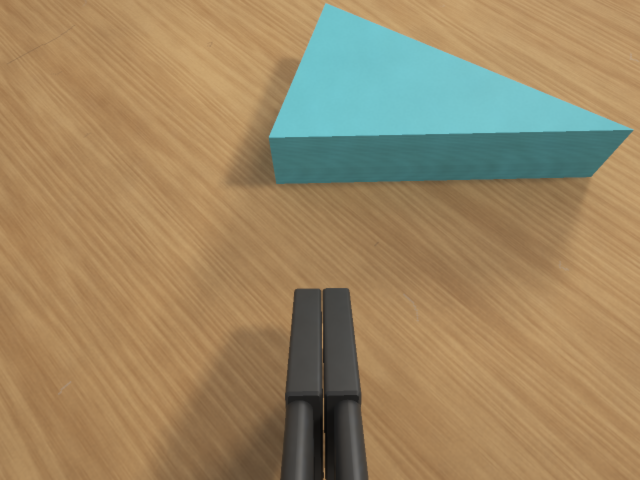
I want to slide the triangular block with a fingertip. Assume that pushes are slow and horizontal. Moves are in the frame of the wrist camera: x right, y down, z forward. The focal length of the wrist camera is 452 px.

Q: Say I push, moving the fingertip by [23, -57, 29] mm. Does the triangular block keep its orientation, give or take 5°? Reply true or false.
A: true
